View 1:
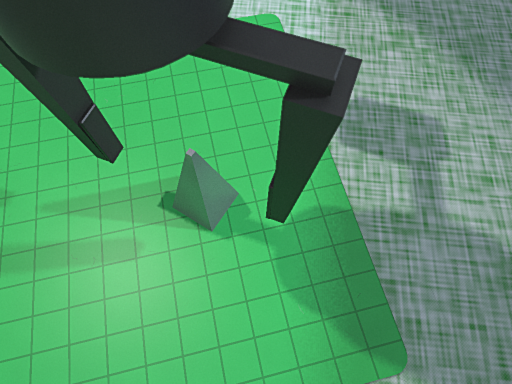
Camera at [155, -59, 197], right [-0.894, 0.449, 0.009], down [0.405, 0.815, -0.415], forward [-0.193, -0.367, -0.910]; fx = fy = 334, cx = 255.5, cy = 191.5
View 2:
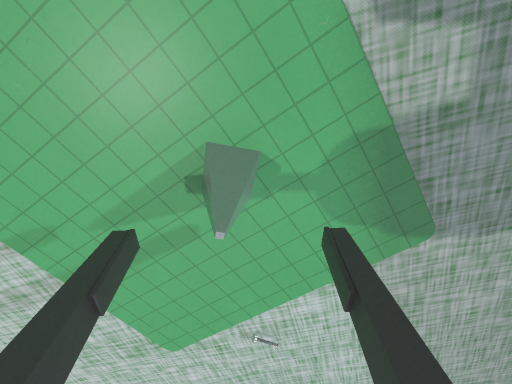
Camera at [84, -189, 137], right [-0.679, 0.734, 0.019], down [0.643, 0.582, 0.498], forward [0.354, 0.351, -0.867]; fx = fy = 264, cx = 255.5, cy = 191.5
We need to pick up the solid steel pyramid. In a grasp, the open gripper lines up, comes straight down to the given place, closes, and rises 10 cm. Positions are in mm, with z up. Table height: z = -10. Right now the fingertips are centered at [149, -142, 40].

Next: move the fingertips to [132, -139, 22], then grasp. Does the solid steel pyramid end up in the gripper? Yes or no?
Yes

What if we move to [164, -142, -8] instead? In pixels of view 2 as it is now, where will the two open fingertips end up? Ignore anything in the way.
[153, 202] and [287, 201]

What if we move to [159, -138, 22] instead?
[148, 230] and [306, 228]

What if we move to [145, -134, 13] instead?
[173, 209] and [327, 208]
